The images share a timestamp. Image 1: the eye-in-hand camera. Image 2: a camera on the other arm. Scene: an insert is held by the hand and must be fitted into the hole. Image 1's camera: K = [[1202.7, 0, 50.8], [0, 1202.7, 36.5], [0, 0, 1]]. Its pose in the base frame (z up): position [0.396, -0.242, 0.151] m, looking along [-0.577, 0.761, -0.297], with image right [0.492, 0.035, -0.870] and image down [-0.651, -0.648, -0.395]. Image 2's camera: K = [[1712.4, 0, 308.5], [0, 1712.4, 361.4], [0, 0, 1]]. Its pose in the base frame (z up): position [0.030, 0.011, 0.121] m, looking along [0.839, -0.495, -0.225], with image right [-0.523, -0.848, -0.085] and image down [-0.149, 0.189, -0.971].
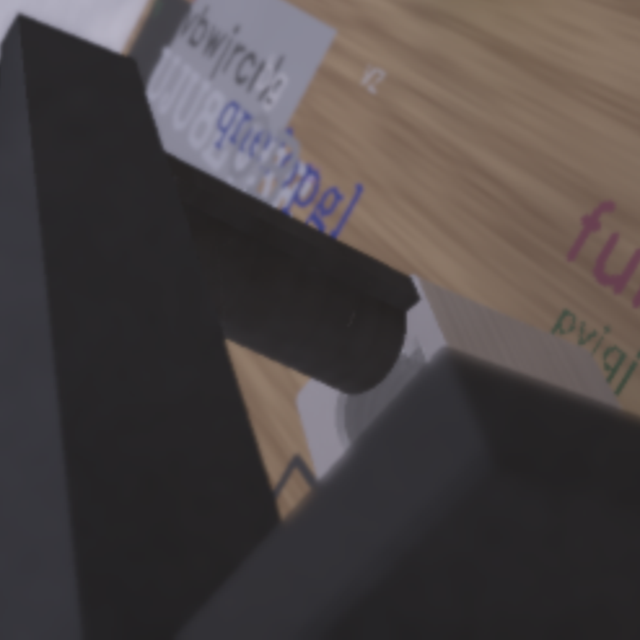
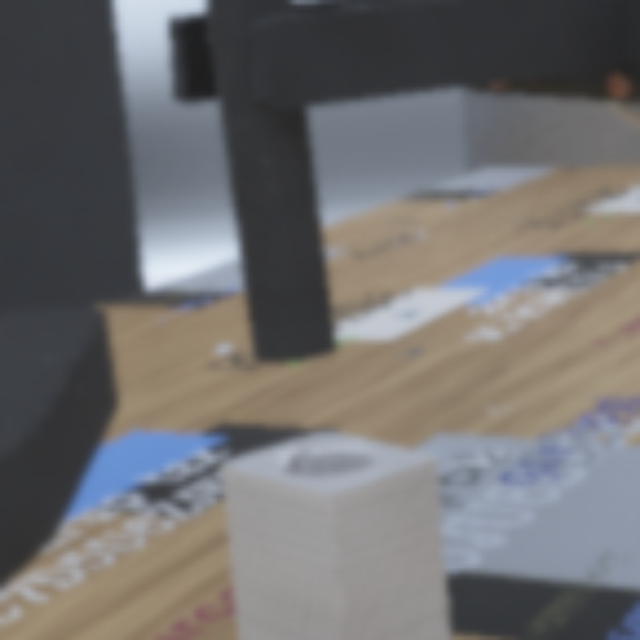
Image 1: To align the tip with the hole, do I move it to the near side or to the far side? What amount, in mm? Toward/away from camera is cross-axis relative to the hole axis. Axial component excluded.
far side, 15.0 mm

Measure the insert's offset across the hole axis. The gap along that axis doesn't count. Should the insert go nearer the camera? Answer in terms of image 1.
No

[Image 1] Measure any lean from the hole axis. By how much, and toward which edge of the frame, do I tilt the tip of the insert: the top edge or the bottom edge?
3.0° toward the top edge

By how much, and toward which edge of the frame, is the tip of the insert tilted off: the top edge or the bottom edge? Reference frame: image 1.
3.0° toward the bottom edge

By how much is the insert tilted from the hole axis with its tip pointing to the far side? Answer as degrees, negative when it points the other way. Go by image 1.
2.5

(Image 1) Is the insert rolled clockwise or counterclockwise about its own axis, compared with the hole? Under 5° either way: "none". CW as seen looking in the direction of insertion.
none
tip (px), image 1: [364, 337]
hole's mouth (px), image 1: [375, 400]
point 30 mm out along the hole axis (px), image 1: [206, 335]
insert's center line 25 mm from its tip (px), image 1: [216, 265]
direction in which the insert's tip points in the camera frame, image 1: [0.83, 0.44, 0.33]
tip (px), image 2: [295, 354]
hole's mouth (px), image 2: [328, 460]
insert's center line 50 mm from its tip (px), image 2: [260, 83]
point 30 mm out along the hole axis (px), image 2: [313, 295]
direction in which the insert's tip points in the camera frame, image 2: [0.13, 0.98, 0.17]
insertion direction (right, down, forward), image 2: [0.08, 0.97, 0.23]
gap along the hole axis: 16.1 mm
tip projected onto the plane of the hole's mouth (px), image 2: [303, 438]
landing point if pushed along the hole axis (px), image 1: [457, 374]
